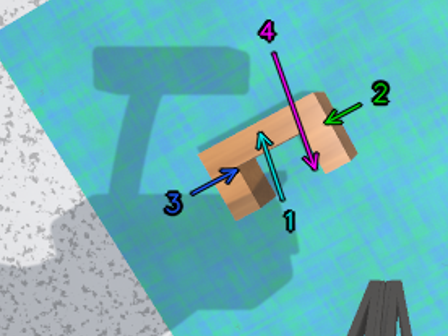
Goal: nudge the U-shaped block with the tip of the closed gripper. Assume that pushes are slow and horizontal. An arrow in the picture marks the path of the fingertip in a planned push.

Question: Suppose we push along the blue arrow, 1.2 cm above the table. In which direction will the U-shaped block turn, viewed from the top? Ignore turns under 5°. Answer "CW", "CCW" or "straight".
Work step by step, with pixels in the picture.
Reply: The push goes from (192, 193) to (236, 170).
In the picture, it goes mostly right.
The center of mass is at (278, 147).
The push's line passes through the center of mass.
Pushing right, through the center of mass, slides it with almost no turn.
Answer: straight
